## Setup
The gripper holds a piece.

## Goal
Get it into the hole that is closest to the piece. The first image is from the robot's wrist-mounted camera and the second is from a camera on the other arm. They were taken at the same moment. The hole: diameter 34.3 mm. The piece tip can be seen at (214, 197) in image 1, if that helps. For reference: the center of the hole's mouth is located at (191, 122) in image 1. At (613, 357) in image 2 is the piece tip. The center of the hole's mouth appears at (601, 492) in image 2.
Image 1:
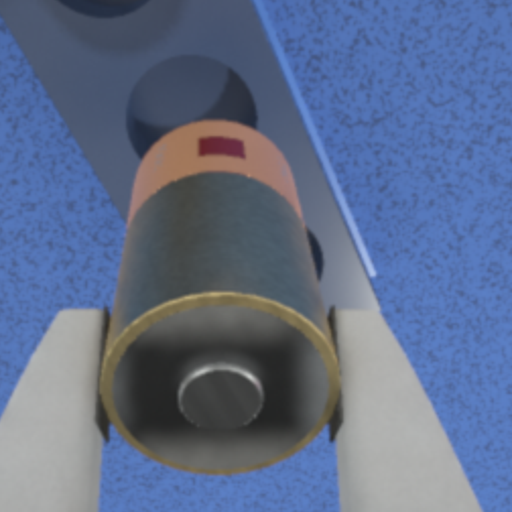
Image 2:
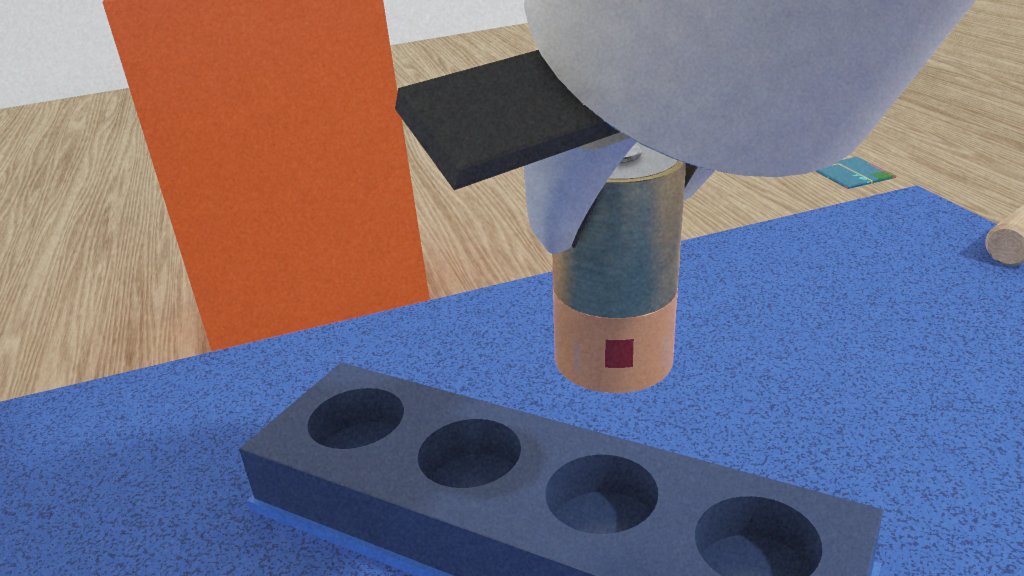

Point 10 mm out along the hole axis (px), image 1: (190, 135)
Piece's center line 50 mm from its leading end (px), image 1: (219, 345)
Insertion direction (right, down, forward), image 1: [0.00, -0.53, 0.85]
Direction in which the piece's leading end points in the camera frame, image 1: [-0.02, -0.57, 0.82]
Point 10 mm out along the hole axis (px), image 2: (600, 467)
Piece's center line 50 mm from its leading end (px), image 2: (616, 195)
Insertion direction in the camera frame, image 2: [0.09, 0.87, 0.49]
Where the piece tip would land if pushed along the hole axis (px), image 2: (617, 483)
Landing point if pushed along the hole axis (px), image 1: (215, 124)
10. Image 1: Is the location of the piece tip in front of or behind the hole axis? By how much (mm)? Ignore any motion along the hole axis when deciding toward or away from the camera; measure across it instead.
0 mm
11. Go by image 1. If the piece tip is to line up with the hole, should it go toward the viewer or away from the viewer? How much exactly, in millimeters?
0 mm
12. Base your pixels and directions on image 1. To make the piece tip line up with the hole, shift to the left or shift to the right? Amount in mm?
Left, 6 mm
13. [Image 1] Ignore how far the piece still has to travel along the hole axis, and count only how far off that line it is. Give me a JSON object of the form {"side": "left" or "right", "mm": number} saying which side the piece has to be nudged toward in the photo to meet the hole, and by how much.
{"side": "left", "mm": 6}
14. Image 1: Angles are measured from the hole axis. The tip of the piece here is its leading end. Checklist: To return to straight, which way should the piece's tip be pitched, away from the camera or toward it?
The tip should be pitched 2° away from the camera.
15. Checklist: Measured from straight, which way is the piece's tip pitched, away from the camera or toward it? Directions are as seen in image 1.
The tip is pitched 2° toward the camera.
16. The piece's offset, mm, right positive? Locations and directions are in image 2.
5 mm
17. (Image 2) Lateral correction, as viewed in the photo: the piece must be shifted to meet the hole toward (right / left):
Left
